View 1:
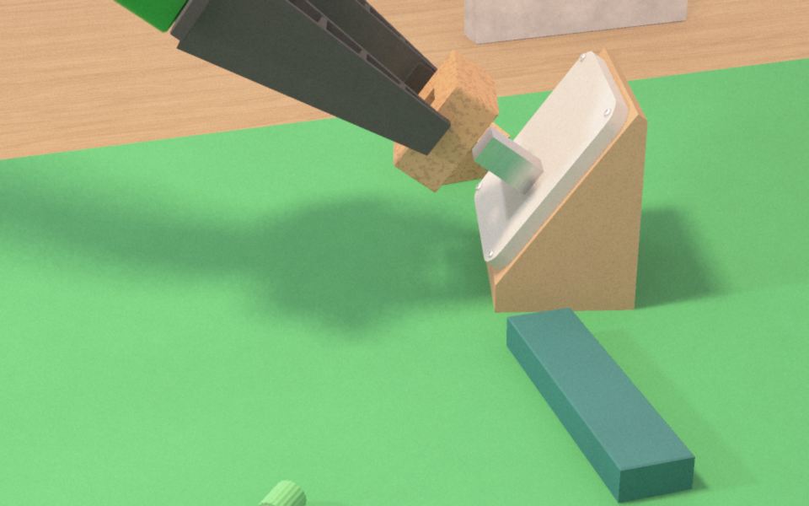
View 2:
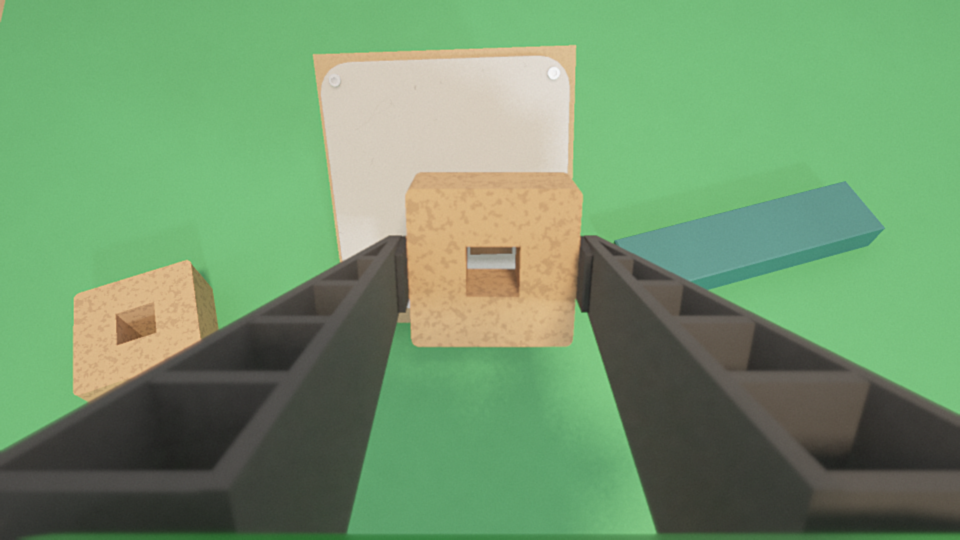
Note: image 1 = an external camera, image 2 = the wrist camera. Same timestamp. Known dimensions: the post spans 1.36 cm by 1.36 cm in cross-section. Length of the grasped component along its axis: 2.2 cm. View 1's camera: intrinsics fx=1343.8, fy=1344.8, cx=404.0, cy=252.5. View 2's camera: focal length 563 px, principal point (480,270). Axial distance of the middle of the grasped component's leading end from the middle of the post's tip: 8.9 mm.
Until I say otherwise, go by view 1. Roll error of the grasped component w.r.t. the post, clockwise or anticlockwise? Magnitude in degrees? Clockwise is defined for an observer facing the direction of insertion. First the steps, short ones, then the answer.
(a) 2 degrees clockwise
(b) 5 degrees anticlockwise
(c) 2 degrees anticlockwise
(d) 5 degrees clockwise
Across its leading end, its midline runs from (433,172) to (496,93)
Matched to the post, that would run from (433,173) to (496,93)
So it's rolled about 2° clockwise
So: a
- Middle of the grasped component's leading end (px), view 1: (464,133)
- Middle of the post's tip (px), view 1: (482,143)
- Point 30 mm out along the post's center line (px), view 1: (426,105)
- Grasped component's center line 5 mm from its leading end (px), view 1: (455,127)
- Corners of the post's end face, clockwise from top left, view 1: (490,125), (493,136), (474,160), (471,149)
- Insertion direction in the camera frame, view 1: [0.81, 0.52, 0.27]
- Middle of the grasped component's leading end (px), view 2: (491,246)
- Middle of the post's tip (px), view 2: (490,234)
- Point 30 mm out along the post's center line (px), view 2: (492,268)
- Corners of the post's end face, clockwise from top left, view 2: (468,214), (511,212), (512,253), (470,255)
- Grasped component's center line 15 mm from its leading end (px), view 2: (492,263)
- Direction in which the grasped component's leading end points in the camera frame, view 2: [0.00, -0.36, 0.93]
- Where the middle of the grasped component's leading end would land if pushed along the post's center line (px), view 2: (490,237)
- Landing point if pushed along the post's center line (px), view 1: (481,144)
